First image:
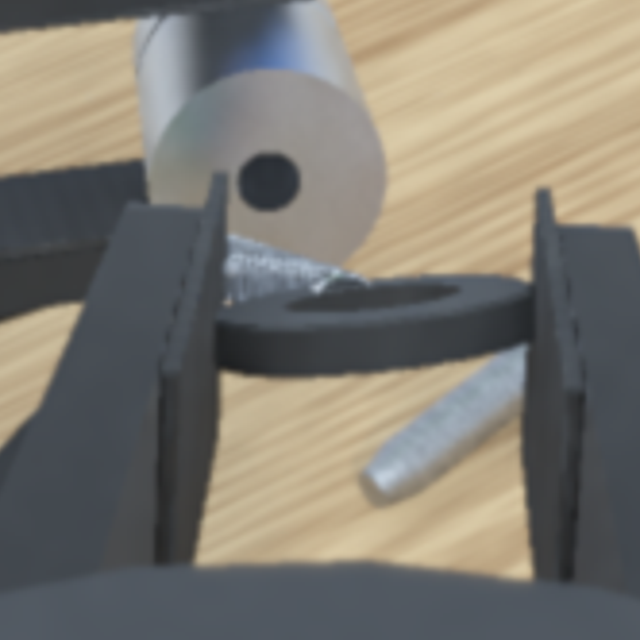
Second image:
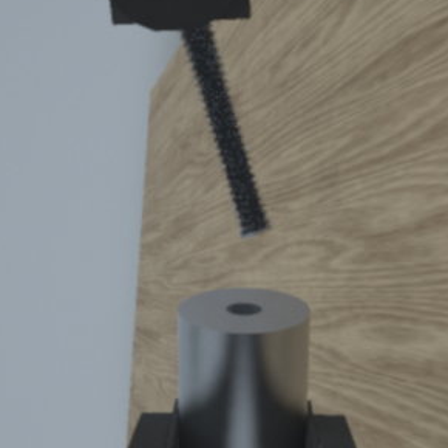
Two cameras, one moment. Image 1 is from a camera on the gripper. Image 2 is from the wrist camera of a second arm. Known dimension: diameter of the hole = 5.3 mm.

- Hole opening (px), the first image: (268, 182)
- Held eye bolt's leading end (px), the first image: (228, 267)
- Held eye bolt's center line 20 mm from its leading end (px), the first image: (295, 293)
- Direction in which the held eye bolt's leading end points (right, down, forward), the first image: [-0.31, 0.06, 0.95]
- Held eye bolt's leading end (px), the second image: (256, 233)
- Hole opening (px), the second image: (244, 309)
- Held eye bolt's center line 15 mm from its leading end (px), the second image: (224, 126)
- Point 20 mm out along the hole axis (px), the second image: (245, 172)
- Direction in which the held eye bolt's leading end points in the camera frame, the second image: [0.29, 0.95, 0.13]
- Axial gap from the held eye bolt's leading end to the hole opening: 12.5 mm
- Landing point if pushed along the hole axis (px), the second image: (255, 319)
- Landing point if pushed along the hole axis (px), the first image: (216, 205)

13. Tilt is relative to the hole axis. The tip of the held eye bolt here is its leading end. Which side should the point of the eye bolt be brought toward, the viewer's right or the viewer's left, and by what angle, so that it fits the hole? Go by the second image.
The viewer's left, 17°

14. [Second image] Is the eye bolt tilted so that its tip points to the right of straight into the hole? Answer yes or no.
yes

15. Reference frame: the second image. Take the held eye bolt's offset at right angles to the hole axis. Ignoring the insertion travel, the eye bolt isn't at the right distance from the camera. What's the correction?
Move it farther from the camera.

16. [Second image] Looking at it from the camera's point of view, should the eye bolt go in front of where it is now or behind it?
behind

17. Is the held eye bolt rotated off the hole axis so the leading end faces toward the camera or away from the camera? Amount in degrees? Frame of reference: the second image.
Toward, 10°

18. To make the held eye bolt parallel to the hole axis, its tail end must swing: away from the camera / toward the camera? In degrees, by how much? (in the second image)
Toward, 10°

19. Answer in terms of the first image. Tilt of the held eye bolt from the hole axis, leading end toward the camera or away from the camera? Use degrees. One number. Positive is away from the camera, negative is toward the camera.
16
